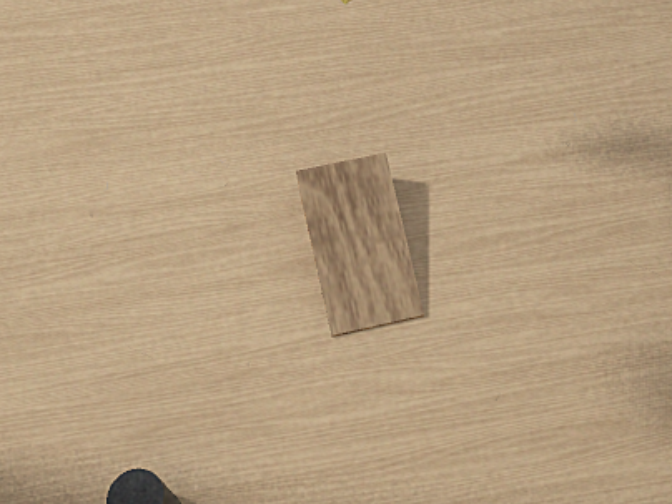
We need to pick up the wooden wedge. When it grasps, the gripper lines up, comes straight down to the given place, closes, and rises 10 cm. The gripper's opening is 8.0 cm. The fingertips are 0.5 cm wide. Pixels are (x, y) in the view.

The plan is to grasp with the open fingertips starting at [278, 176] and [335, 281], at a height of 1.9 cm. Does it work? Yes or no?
No
